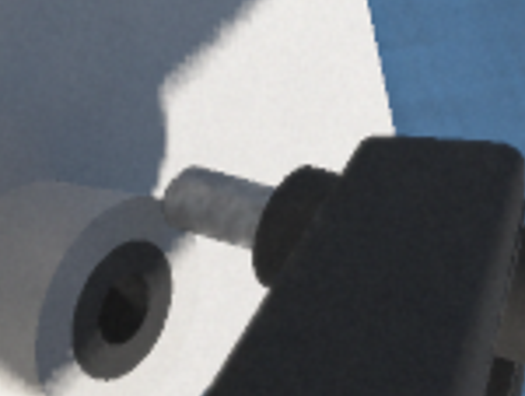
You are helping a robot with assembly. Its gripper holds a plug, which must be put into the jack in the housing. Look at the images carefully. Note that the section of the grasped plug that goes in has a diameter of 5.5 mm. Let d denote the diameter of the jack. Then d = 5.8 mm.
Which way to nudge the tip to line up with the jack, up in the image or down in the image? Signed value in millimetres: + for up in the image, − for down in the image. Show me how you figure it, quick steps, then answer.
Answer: Tip at (177, 194), jack at (124, 309)
Gap along the axis ≈ 0.4 mm
Pushed straight in, it lands at (173, 193)
Its miss has a component of 123.2 px up in the image
Scale that way ≈ 12.53 px/mm
Offset = 123.2 / 12.53 = 9.8 mm
Final answer: -9.8

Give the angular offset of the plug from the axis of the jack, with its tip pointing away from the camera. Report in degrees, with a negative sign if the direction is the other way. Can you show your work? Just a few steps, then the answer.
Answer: If it were straight, the plug would be seen about 53° from end-on
It's seen about 58° from end-on
Its back end leans 58 - 53 = 5° away from the camera, so its tip points towards the camera
Final answer: -5

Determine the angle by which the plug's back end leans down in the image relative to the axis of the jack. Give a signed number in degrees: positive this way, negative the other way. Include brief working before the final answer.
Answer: Tip at (177, 194)
30 mm back along its center line: (497, 284)
If it were straight, that would be at (494, 243)
The difference has a component of 39.0 px down in the image
At about 12.88 px/mm, that's 39.0 / 12.88 = 3.0 mm
Its back end leans asin(3.0 / 30) = 6° that way, so its tip points up in the image
Final answer: +6

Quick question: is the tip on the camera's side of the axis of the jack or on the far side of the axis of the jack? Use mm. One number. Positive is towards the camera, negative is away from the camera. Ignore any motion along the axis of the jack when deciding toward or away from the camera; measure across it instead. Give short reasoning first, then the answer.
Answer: Tip at (177, 194), jack at (124, 309)
Gap along the axis ≈ 0.4 mm
Pushed straight in, it lands at (173, 193)
Its miss has a component of 14.8 px away from the camera
Scale that way ≈ 7.85 px/mm
Offset = 14.8 / 7.85 = 1.9 mm
Final answer: -1.9

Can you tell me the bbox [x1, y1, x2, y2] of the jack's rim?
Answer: [97, 273, 149, 345]

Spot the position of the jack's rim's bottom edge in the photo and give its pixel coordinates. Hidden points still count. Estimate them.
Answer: (113, 345)

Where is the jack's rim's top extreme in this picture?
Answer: (134, 273)

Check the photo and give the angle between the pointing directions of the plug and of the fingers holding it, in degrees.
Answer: 73°

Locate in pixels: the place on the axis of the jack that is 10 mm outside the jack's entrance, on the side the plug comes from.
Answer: (228, 328)

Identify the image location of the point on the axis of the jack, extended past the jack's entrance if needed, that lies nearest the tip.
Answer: (128, 310)
